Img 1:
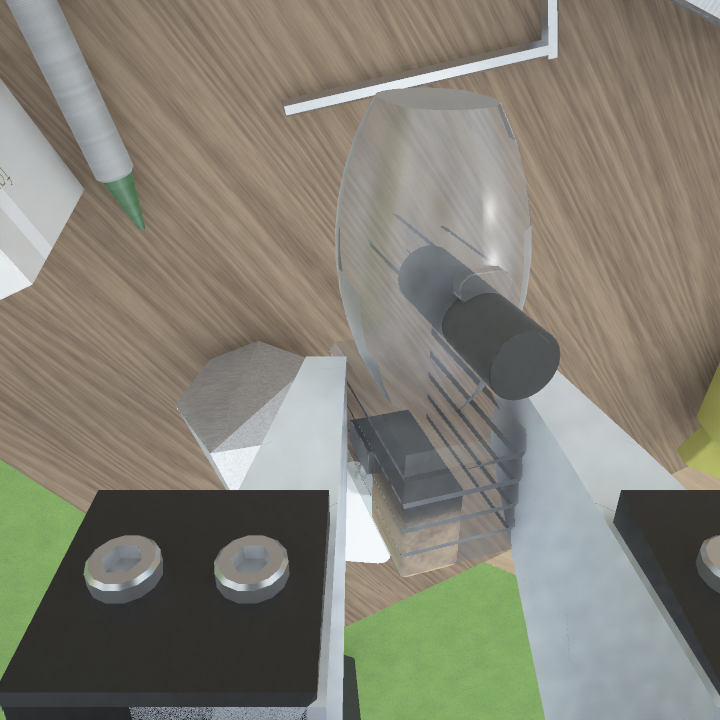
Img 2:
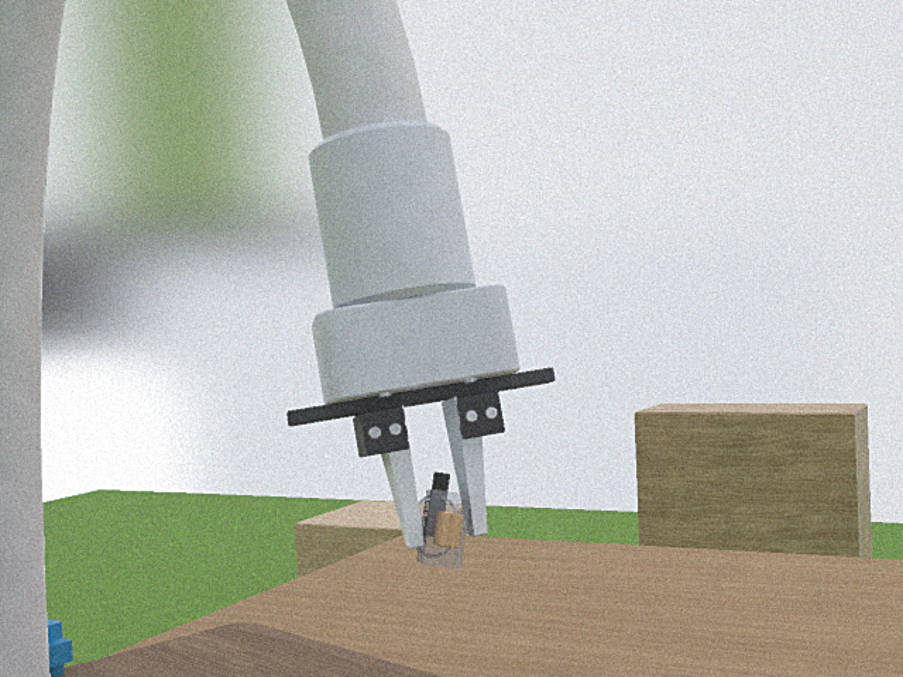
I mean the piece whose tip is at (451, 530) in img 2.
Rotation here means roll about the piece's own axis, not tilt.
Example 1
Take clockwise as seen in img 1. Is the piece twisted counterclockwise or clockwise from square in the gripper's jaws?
Counterclockwise
